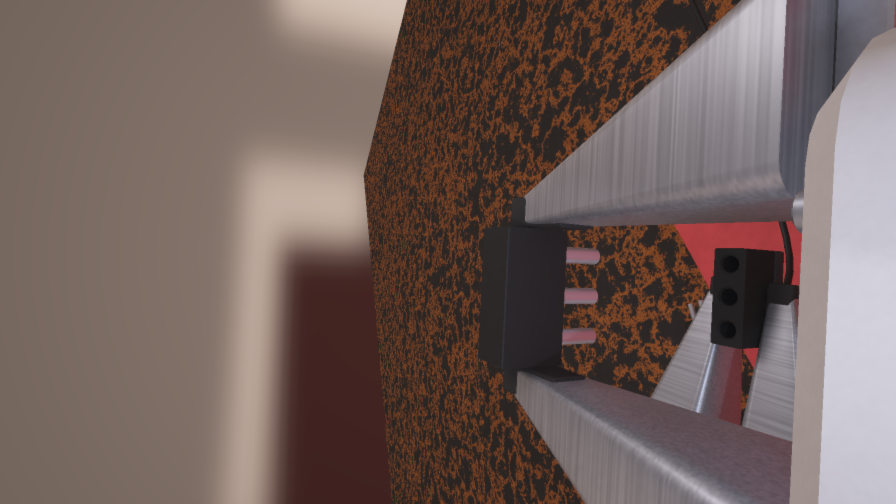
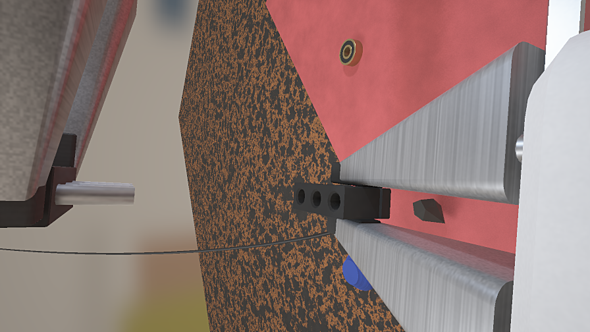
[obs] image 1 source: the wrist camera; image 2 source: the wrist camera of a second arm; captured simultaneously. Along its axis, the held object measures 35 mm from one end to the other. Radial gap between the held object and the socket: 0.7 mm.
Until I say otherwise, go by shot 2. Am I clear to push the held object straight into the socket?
Yes. It's lined up and straight, so push it straight in.
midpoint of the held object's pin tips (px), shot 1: [592, 296]
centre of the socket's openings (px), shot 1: [727, 297]
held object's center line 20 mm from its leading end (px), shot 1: [538, 295]
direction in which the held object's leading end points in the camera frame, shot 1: [0.90, 0.05, 0.43]
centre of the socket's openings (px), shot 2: [315, 198]
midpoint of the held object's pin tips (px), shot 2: [132, 193]
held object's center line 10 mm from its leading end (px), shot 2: [92, 192]
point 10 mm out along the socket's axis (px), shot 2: [293, 197]
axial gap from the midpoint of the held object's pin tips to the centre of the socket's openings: 64.6 mm
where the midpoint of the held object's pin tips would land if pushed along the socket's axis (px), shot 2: [315, 198]
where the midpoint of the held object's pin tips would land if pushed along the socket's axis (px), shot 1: [727, 297]
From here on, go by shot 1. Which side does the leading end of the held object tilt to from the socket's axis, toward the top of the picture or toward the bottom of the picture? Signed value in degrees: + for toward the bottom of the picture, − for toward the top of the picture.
0
